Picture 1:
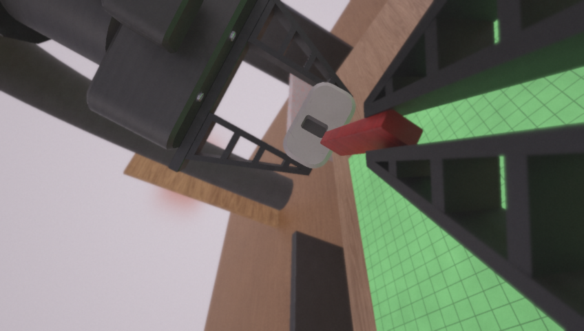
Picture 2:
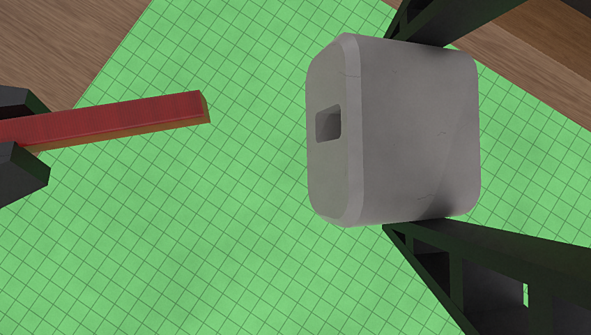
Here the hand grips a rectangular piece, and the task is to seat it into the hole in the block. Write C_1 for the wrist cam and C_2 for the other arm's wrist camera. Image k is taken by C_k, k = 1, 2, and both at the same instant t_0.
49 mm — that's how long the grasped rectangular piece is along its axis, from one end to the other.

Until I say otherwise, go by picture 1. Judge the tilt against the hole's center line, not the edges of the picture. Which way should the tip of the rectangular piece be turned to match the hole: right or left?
Right

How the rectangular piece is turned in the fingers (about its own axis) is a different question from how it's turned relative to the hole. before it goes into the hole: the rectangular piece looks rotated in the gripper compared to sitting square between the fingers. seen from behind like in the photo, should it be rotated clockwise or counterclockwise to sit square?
counterclockwise

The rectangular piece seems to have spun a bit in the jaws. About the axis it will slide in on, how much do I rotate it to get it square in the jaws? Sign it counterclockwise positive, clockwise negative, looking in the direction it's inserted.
32°

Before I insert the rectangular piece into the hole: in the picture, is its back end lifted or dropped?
Lifted

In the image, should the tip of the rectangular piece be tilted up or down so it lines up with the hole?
up

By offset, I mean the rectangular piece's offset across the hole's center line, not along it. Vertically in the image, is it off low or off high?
Low

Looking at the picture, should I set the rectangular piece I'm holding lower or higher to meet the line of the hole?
higher

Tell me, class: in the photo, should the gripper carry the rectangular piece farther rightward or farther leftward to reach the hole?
It should carry it farther leftward.

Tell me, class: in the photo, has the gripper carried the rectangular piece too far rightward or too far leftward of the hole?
It has carried it too far rightward.

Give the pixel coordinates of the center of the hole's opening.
x=314, y=126

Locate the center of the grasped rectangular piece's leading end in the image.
x=334, y=143

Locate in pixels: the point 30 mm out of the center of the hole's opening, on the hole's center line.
x=317, y=119

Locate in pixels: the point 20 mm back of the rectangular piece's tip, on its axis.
x=354, y=139

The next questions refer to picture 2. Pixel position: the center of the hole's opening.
x=327, y=124

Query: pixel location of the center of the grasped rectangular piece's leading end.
x=205, y=107

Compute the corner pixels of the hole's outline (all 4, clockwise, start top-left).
x=314, y=113, x=340, y=102, x=341, y=138, x=315, y=143

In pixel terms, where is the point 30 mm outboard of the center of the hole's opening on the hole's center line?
x=189, y=120

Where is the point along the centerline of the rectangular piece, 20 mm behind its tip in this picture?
x=115, y=121

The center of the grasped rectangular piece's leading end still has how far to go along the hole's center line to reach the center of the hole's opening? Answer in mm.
26.1 mm

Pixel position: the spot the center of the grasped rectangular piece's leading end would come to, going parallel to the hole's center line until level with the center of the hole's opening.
x=307, y=112

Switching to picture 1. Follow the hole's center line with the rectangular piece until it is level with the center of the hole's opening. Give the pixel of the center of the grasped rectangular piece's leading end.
x=328, y=145
